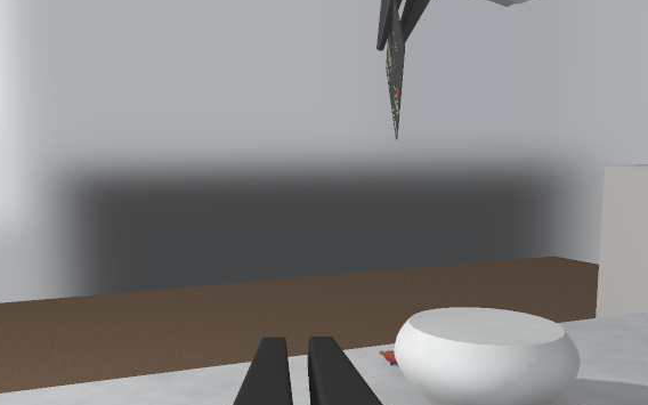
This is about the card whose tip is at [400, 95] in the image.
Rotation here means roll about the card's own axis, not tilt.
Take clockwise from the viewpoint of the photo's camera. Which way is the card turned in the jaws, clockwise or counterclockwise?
Counterclockwise
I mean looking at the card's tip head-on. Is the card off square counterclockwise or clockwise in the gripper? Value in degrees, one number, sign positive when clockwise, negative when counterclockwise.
-22
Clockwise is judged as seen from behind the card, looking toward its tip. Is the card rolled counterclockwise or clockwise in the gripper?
Clockwise
